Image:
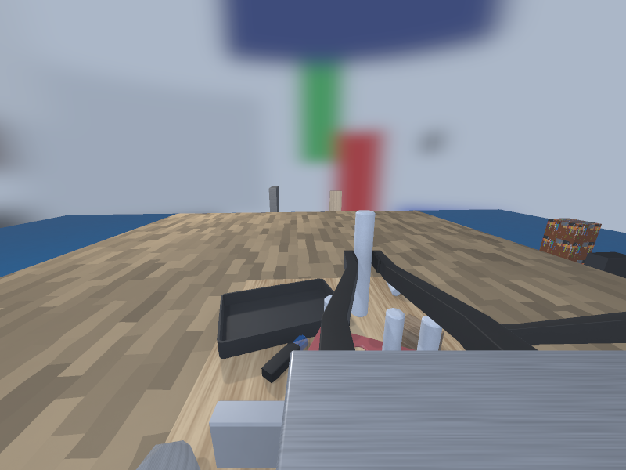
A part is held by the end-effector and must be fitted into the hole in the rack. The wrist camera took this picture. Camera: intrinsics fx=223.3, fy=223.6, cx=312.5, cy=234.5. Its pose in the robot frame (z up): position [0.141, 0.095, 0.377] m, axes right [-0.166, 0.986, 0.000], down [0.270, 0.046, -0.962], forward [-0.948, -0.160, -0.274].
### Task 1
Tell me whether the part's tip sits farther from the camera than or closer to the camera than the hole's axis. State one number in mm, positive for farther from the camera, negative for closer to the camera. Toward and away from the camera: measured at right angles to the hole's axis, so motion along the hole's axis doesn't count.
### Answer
1
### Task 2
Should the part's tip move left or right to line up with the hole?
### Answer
right
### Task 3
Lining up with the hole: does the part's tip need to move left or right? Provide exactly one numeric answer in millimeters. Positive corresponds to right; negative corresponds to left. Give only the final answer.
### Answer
2
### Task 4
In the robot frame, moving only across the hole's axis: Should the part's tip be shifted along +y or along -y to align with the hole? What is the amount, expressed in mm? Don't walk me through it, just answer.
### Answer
2 mm +y
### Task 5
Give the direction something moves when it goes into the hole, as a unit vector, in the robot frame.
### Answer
[0.00, 0.00, -1.00]
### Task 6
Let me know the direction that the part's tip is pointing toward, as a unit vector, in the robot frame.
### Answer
[0.00, 0.00, -1.00]
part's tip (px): (358, 312)
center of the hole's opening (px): (359, 351)
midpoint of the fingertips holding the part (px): (361, 256)
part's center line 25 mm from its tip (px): (360, 285)
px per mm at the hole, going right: 1.2
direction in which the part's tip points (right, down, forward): [0.00, 0.96, 0.27]
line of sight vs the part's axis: 56°
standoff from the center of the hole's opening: 37 mm
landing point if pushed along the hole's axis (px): (356, 349)
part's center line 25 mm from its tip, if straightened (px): (360, 285)
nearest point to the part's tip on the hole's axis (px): (361, 314)
